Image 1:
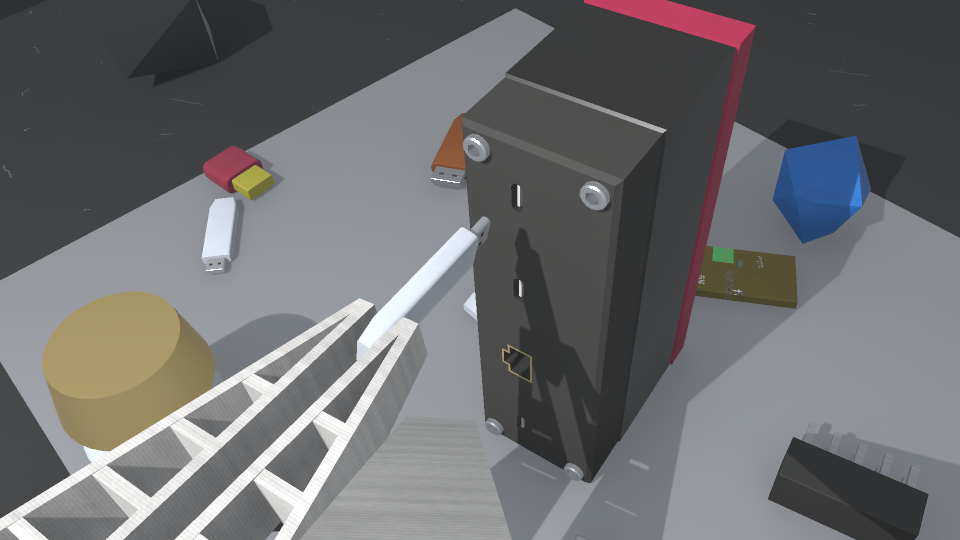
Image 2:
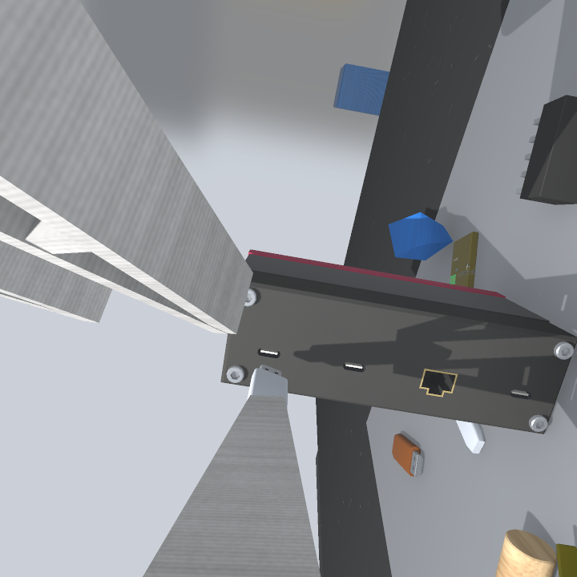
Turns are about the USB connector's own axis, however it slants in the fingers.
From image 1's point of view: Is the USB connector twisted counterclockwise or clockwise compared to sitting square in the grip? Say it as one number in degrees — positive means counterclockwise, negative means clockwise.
-21
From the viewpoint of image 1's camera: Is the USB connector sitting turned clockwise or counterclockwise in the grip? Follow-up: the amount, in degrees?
Clockwise, 21°
